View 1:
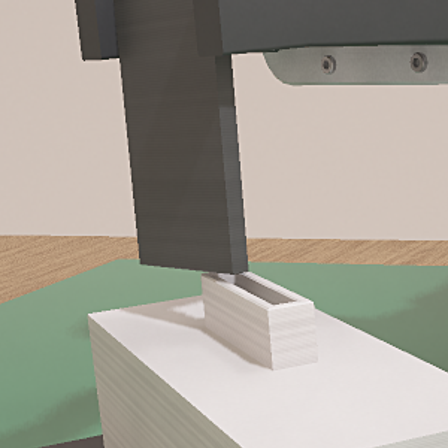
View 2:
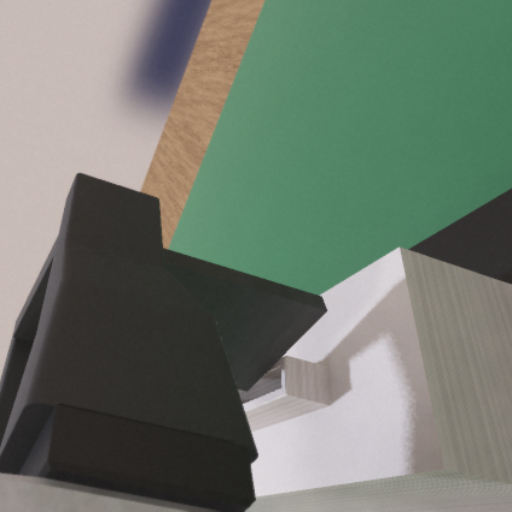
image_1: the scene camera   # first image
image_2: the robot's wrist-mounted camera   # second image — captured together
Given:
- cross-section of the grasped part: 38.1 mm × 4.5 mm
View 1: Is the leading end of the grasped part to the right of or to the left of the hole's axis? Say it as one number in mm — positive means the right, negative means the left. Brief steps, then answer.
Tip at (191, 268), hole at (253, 286)
Gap along the axis ≈ 1.2 mm
Pushed straight in, it lands at (192, 273)
Its miss has a component of 59.2 px to the left
Scale that way ≈ 4.37 px/mm
Offset = 59.2 / 4.37 = 13.5 mm
=> -13.5
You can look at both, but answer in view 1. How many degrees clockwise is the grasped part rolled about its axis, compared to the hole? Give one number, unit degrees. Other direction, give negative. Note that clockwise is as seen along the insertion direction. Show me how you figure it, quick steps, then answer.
Across its tip, its midline runs from (184, 269) to (199, 266)
Matched to the hole, that would run from (182, 269) to (201, 267)
So it's rolled about 18° anticlockwise
=> -18
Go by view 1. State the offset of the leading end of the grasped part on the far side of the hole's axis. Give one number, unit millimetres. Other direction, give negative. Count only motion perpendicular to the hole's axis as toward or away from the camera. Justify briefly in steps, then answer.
View 1: tip at (191, 268), hole at (253, 286)
View 2: tip at (283, 346), hole at (244, 393)
Let g be the gap along the axis, d the offset away from view 1's camera, and s the offset to the right in view 1
s ≈ -13.5 mm
In view 1 it looks 5.4 mm out along the axis: 0.98 g + 0.22 d + 0.01 s = 5.4
In view 2 it looks -8.2 mm out along the axis: 0.89 g - 0.46 d = -8.2
Solving: g = 1.1 mm, d = 20.0 mm
=> 20.0
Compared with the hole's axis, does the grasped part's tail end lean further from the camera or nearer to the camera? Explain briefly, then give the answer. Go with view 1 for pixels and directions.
If it were straight, the grasped part would be seen about 79° from end-on
It's seen about 82° from end-on
Its tail end leans 82 - 79 = 3° further from the camera, so its tip points nearer to the camera
=> further
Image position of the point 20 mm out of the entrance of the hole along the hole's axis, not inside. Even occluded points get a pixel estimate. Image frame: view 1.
(245, 196)
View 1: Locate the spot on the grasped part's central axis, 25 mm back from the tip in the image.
(182, 161)
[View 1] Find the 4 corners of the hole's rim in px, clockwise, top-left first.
(213, 273), (234, 269), (298, 300), (274, 304)
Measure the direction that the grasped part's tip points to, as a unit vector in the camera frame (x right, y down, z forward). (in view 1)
[0.07, 0.97, 0.21]
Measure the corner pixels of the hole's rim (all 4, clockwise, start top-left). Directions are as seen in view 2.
(215, 397), (280, 366), (280, 387), (214, 415)
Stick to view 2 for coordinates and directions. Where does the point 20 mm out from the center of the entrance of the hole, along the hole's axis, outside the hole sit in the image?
(182, 377)
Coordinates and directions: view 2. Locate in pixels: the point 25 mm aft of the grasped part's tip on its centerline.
(201, 325)
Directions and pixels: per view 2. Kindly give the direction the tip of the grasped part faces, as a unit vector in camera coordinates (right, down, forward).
[0.90, 0.32, 0.28]
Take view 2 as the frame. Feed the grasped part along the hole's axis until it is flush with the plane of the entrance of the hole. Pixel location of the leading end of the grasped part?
(287, 347)
